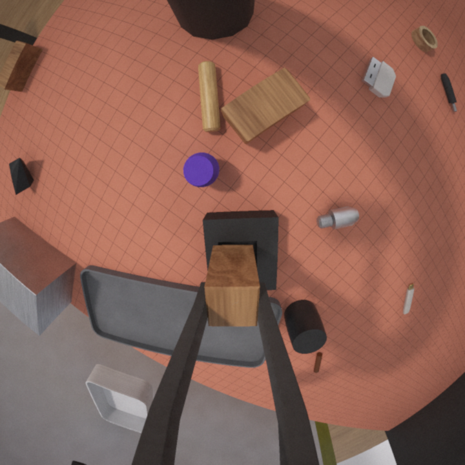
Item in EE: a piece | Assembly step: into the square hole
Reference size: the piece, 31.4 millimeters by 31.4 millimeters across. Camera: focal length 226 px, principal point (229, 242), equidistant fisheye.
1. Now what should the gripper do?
Tilt the piece's back end 2.2° toward the viewer, pivoting on its tip. Turn it 2.0° anticlockwise, as seen from its back end. Shift the piece 4 mm to the right and 1 mm toward the viewer. Then guide it straight in.
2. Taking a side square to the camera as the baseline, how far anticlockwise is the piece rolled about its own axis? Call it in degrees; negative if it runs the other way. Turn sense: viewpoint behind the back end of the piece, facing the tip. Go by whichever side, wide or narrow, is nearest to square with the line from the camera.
1.4
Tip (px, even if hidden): (233, 261)
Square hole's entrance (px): (238, 259)
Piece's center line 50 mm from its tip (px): (232, 298)
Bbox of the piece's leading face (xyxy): [214, 245, 251, 276]
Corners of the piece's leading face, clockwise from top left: (214, 246), (251, 245), (250, 276), (216, 276)
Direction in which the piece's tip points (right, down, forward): [0.02, -0.39, 0.92]
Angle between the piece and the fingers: 8.8°
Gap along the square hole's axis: 3 mm
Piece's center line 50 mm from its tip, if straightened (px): (230, 296)
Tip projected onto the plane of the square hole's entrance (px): (233, 260)
